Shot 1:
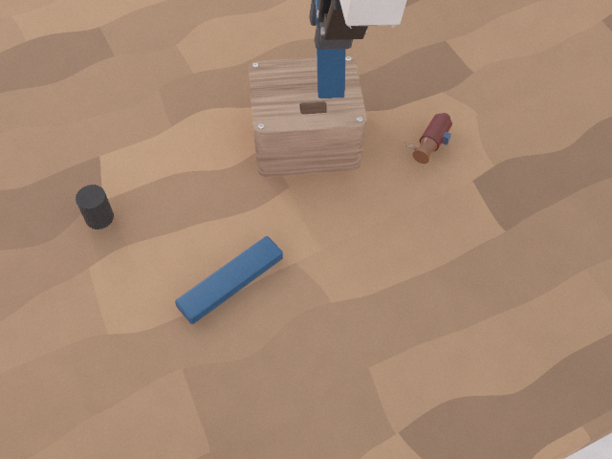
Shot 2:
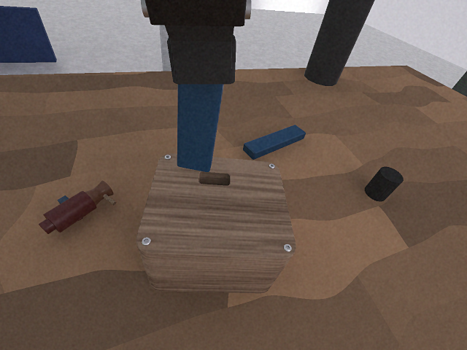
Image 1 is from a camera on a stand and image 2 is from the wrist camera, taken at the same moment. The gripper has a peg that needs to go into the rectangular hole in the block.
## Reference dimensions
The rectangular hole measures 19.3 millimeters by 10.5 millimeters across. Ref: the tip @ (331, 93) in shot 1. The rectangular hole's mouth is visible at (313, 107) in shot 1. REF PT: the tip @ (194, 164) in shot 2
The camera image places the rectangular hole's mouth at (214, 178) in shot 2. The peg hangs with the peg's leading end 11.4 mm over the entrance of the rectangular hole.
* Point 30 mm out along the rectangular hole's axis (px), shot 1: (314, 77)
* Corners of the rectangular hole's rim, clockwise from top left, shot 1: (299, 103), (326, 101), (327, 112), (301, 114)
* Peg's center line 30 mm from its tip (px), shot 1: (331, 63)
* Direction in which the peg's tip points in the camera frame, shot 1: [0.03, 0.53, 0.85]
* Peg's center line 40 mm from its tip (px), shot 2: (199, 103)
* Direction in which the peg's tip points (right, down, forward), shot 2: [-0.17, 0.68, 0.71]
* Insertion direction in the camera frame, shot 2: [-0.14, 0.69, 0.71]
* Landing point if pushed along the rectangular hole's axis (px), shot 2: (194, 178)
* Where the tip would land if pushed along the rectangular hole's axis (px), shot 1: (330, 104)
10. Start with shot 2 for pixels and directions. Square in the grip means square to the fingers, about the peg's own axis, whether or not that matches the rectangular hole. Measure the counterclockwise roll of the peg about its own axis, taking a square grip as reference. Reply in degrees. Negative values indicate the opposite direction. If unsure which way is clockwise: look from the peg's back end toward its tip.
-9.5
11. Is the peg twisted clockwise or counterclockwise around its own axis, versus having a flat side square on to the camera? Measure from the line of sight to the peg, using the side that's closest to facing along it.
Clockwise
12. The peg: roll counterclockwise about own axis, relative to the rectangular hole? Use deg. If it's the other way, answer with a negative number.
-6.7
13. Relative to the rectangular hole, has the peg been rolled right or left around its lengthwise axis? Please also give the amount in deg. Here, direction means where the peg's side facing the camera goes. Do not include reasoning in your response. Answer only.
Left, 6.7°
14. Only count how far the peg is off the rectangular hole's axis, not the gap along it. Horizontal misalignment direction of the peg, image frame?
left
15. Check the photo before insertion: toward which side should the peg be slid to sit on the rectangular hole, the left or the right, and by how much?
The right, 12.5 mm
